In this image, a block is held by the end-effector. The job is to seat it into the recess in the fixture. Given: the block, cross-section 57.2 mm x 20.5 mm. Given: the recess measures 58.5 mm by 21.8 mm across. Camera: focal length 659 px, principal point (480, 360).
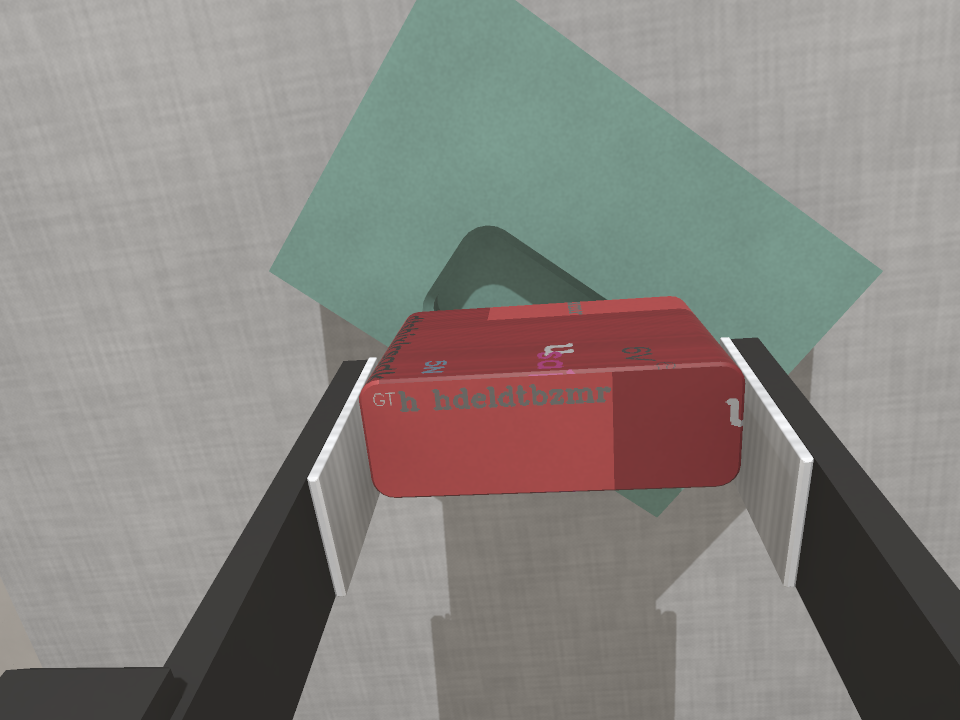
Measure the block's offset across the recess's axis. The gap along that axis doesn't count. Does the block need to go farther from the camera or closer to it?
Farther from the camera, by 0.9 mm.
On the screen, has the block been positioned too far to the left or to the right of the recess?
It has been positioned too far to the left.
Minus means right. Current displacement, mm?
5.4 mm
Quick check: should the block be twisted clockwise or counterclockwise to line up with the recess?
clockwise
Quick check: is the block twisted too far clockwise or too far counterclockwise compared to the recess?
counterclockwise
